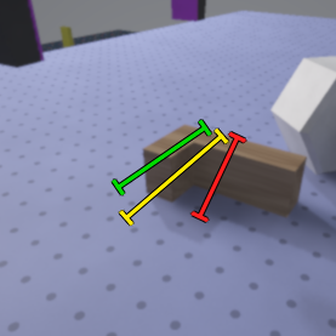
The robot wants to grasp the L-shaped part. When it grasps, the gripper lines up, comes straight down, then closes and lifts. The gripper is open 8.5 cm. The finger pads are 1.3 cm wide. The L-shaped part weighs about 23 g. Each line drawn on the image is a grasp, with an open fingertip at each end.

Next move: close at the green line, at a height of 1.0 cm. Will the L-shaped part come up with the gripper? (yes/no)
no
